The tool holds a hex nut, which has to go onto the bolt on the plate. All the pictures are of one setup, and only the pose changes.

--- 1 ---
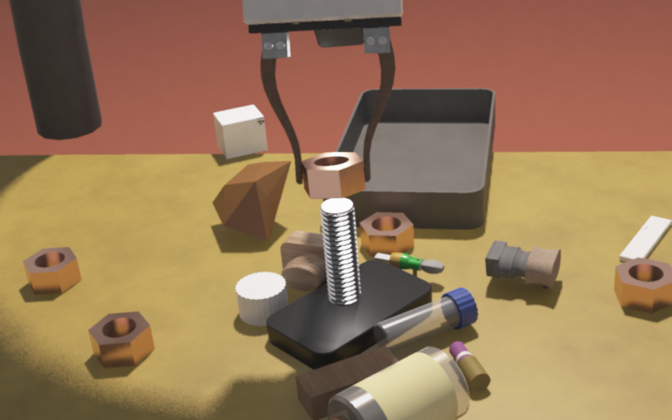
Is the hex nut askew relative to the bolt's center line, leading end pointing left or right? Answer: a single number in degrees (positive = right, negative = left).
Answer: +1

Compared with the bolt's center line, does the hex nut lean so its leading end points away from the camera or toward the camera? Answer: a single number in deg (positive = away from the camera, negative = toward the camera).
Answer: -9
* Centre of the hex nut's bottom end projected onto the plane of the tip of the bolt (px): [336, 207]
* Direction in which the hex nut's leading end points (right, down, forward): [0.10, 0.94, 0.33]

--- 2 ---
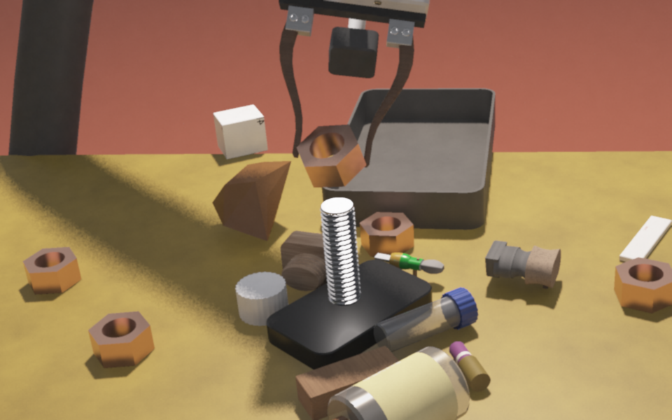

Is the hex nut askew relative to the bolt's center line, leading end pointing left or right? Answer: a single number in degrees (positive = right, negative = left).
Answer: +13

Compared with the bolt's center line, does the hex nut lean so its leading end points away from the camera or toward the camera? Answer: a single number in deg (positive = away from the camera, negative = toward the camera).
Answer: +17
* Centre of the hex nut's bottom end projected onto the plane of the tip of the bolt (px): [339, 206]
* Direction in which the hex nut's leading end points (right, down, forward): [0.28, 0.67, 0.69]

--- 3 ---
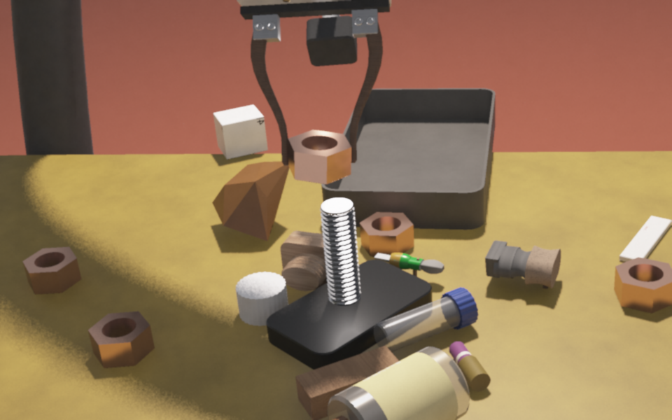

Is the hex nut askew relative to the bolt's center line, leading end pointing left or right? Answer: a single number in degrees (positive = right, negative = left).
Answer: -5
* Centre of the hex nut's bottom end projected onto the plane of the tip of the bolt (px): [322, 208]
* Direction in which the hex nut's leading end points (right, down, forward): [-0.02, 0.89, 0.46]

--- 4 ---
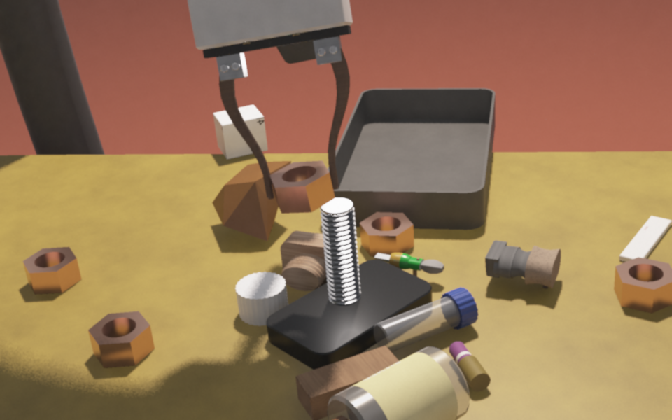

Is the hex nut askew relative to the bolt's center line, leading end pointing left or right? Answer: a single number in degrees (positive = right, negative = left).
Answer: +7

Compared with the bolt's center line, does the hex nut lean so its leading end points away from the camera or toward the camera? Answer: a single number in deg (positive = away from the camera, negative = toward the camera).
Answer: -1
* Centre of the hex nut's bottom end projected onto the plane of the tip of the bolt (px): [305, 203]
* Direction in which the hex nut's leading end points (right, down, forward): [0.20, 0.88, 0.44]

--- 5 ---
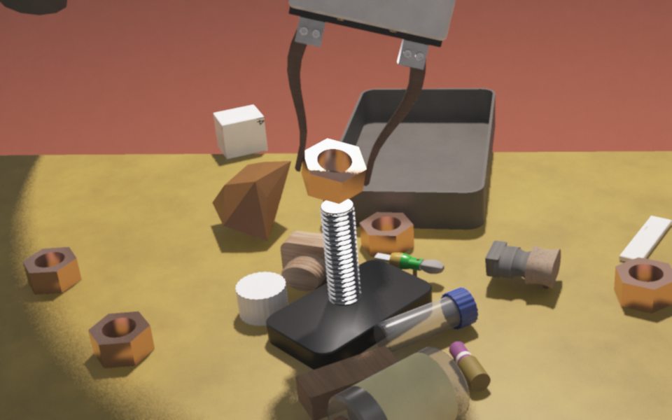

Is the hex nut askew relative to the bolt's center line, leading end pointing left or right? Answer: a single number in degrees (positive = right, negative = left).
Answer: -9

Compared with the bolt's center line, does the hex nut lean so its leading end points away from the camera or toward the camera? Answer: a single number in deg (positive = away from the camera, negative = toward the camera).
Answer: +17
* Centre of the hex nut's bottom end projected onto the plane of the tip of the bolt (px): [333, 204]
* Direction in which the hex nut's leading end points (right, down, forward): [-0.09, 0.71, 0.70]

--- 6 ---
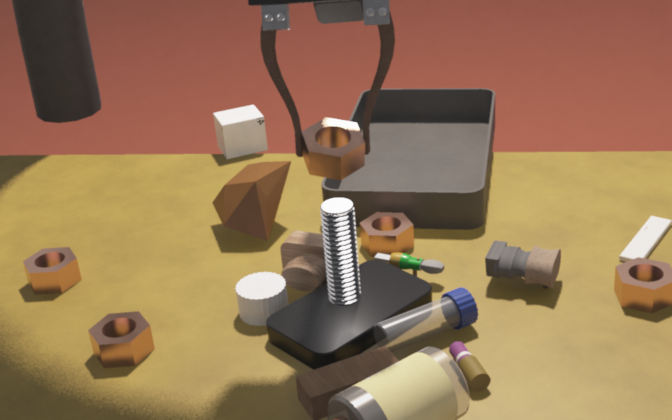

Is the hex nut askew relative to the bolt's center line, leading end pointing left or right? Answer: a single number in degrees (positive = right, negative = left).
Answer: -3

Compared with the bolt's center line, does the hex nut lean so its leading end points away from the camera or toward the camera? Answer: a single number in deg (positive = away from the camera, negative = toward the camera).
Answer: +14
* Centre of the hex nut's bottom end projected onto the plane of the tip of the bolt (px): [336, 201]
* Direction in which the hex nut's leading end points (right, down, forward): [0.00, 0.75, 0.66]

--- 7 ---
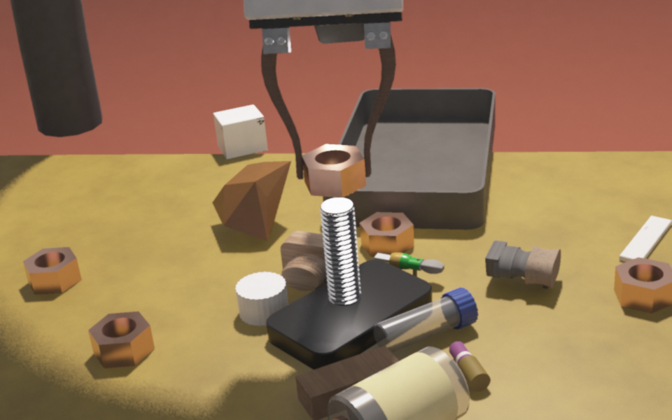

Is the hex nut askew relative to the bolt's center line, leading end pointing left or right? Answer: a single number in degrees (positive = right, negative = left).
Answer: 0

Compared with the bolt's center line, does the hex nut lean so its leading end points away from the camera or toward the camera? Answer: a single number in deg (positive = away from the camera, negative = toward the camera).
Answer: 0
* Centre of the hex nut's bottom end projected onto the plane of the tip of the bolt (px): [336, 205]
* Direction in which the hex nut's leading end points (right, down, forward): [0.08, 0.88, 0.46]

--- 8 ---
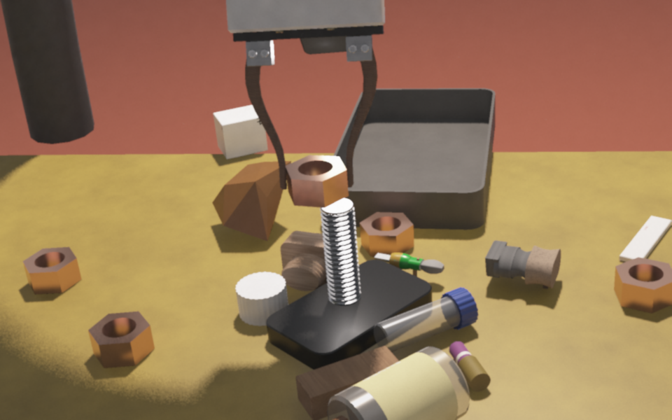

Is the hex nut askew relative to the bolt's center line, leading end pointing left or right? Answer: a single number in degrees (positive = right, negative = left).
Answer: 0

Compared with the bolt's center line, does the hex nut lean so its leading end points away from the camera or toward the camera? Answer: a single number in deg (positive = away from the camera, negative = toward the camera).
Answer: 0
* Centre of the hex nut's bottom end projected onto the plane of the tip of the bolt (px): [318, 202]
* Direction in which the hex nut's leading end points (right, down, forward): [0.08, 0.88, 0.46]
